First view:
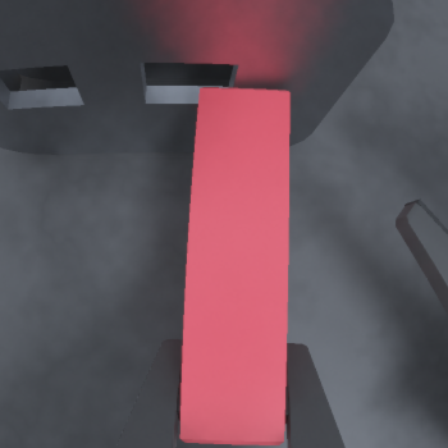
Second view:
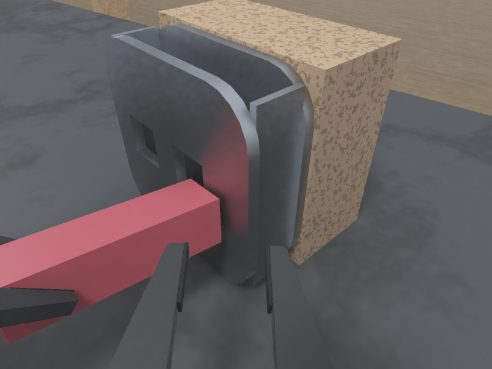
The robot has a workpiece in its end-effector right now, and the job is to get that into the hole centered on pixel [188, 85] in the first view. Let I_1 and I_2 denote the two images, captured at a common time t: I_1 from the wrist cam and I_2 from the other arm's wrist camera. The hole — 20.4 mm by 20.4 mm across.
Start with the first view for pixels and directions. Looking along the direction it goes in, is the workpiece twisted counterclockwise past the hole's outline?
Yes.
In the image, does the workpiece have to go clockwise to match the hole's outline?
Yes.
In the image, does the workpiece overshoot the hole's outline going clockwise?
No.
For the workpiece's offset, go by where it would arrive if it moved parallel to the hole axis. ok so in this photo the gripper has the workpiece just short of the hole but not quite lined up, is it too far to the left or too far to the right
too far to the right
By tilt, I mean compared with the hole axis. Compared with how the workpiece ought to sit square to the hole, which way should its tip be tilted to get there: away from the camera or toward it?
Toward it
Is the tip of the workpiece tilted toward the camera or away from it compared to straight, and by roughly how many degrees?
Away from the camera, 5°
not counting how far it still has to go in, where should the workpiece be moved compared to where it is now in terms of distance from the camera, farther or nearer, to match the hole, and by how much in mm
nearer, 10 mm
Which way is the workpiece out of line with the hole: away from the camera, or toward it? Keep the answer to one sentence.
It is out of line away from the camera.
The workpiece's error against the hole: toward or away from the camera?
Away
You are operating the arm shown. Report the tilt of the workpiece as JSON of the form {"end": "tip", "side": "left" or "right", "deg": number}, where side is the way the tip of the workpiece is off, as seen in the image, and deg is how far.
{"end": "tip", "side": "right", "deg": 3}
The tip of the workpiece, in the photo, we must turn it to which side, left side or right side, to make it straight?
left
